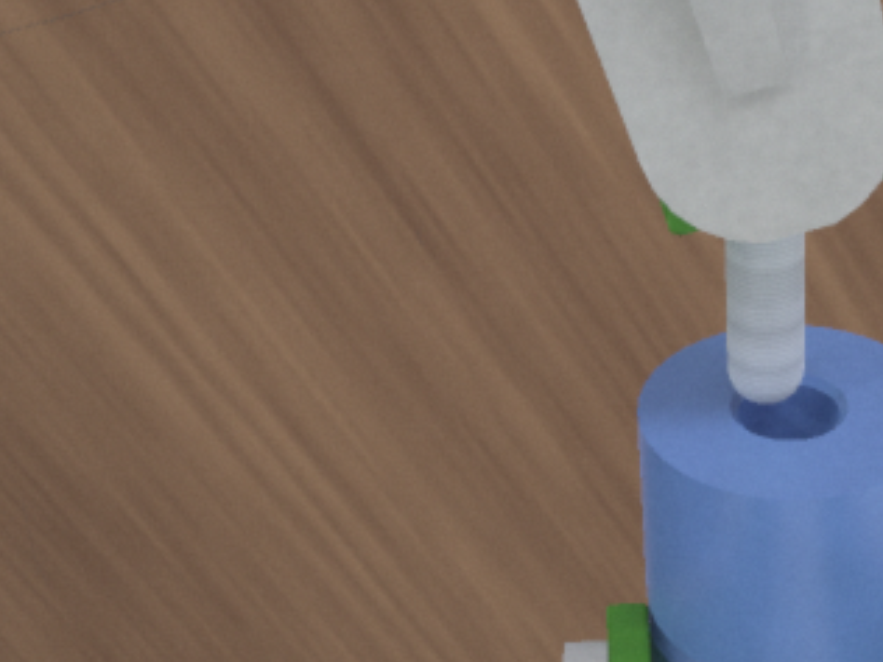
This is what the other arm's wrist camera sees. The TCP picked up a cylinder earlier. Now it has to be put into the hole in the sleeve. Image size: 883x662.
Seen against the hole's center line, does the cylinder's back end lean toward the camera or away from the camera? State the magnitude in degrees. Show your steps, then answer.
Tip at (766,396)
10 mm back along its center line: (765,237)
If it were straight, that would be at (765,237)
The difference has a component of 0.0 px away from the camera
At about 9.45 px/mm, that's 0.0 / 9.45 = 0.0 mm
Its back end leans asin(0.0 / 10) = 0° that way
=> 0 degrees
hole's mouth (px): (788,405)
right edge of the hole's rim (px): (839,406)
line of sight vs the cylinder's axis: 55 degrees
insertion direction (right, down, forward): [0.06, 0.87, 0.50]
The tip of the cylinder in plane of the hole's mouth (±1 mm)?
yes
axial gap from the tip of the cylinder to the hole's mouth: 0.4 mm
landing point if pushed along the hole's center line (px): (766,402)
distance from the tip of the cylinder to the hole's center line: 1.3 mm
